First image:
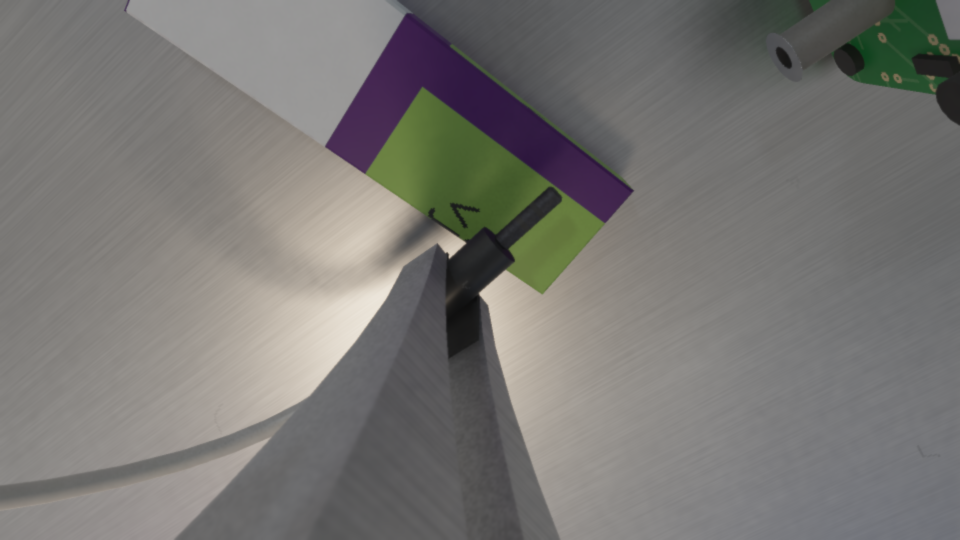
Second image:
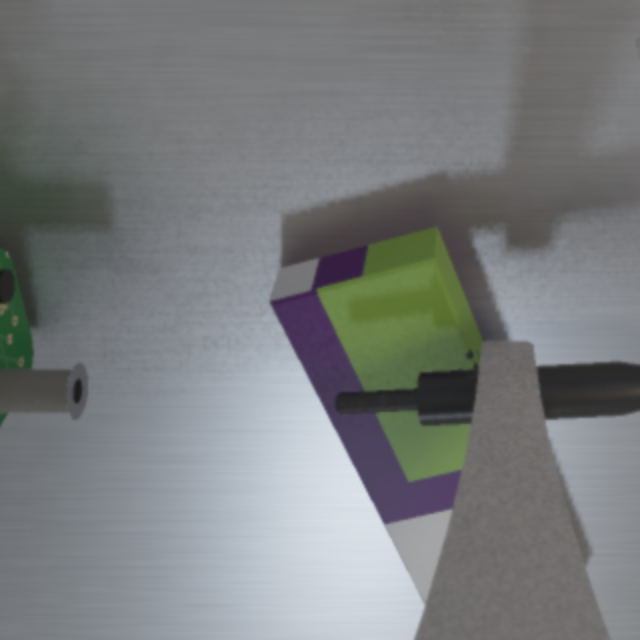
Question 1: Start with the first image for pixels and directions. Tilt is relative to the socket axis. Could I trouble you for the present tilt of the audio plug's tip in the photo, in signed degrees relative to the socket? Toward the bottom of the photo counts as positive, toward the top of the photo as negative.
-8°
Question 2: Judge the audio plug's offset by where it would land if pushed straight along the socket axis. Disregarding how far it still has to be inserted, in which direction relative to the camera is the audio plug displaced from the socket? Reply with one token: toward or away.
toward
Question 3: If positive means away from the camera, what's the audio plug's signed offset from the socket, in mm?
-0.7 mm
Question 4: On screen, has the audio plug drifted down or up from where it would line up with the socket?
Up
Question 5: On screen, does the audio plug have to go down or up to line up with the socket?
Down
